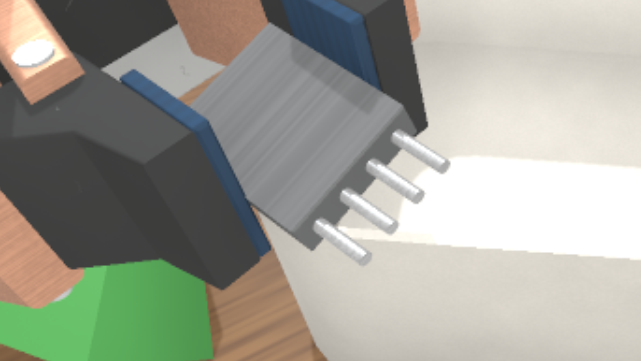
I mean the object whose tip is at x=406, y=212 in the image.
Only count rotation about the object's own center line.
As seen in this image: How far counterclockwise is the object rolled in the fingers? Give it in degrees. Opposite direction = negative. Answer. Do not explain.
+16
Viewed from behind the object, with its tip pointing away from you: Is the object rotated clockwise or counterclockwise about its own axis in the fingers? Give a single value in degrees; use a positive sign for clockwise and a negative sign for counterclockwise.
+16
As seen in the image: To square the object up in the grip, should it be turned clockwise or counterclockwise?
Clockwise
